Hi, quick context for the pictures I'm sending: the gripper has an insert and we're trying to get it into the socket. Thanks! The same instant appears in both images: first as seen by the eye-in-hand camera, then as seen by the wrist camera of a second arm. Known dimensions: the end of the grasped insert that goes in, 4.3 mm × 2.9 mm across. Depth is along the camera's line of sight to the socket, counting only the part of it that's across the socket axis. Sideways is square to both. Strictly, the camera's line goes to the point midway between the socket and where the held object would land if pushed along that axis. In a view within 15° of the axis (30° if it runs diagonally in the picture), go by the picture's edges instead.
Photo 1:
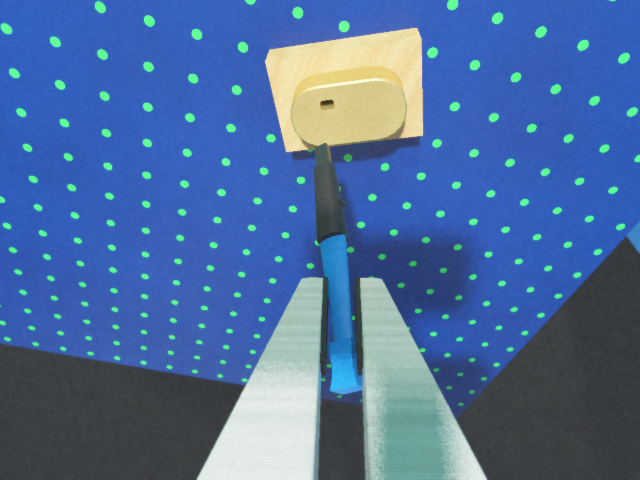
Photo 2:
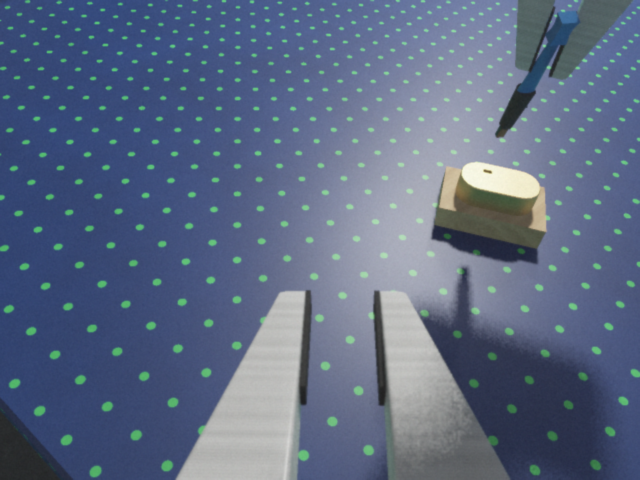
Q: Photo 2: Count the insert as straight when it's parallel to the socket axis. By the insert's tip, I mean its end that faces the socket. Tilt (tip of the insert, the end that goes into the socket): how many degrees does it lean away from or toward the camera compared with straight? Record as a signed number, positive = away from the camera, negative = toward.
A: 19°
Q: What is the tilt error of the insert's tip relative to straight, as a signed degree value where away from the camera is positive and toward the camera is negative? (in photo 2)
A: +19°
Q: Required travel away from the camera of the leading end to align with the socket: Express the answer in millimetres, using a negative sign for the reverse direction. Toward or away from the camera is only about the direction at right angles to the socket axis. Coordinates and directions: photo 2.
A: 3.0
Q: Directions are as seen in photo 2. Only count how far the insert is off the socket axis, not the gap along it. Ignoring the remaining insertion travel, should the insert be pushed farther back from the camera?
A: Yes.
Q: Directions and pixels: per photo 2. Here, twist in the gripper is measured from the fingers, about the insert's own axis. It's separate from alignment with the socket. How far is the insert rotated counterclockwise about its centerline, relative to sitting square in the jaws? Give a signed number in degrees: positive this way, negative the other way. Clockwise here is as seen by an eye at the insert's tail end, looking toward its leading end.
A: 30
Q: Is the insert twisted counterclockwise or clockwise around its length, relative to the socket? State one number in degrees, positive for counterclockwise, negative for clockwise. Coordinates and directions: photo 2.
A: 24
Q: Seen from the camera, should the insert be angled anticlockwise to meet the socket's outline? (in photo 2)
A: No
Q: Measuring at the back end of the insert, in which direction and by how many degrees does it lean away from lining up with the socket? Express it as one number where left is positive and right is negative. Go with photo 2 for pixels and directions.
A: -7°
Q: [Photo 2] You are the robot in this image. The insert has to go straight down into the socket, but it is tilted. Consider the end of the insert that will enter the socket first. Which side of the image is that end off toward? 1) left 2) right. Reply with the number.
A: 1
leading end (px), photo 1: [322, 147]
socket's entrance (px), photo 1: [327, 104]
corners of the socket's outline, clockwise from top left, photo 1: [319, 101], [333, 99], [334, 108], [320, 110]
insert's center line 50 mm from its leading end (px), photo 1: [339, 295]
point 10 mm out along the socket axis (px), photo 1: [326, 117]
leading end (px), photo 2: [499, 135]
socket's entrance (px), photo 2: [487, 171]
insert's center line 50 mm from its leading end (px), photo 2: [542, 62]
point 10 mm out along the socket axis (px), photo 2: [493, 156]
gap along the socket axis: 24.3 mm
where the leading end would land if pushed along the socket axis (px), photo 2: [485, 174]
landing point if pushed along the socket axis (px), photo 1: [324, 112]
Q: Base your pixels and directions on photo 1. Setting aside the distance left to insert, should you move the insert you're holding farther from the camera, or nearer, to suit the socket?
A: Nearer
